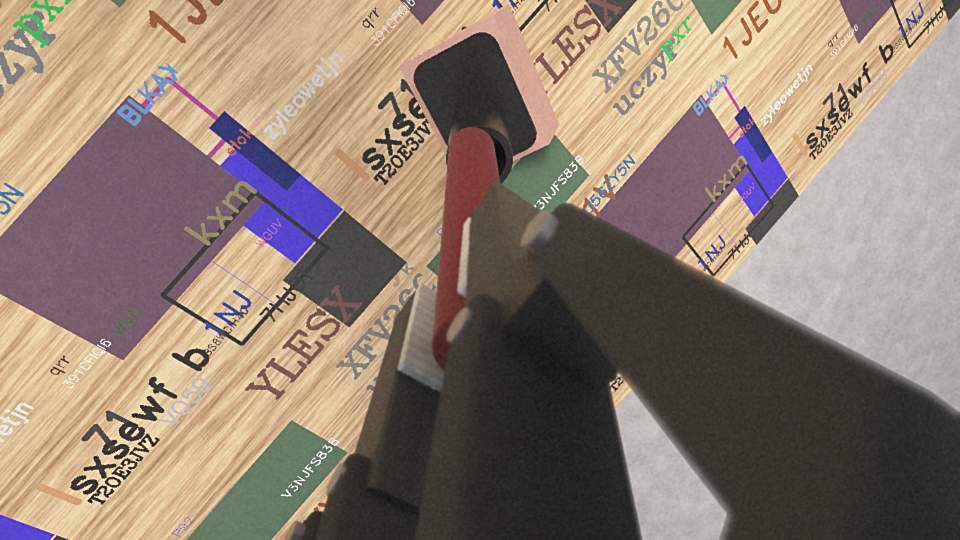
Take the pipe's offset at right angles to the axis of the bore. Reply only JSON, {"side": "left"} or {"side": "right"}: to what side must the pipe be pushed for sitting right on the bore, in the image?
{"side": "right"}

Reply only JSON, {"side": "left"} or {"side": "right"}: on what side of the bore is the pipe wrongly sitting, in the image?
{"side": "left"}

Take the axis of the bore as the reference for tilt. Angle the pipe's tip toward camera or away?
away

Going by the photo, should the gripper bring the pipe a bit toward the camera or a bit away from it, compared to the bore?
A bit away from the camera, 4 mm.

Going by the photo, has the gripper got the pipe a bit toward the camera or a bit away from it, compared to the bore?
A bit toward the camera, 4 mm.

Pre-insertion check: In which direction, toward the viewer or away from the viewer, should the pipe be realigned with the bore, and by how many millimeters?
Away from the viewer, 4 mm
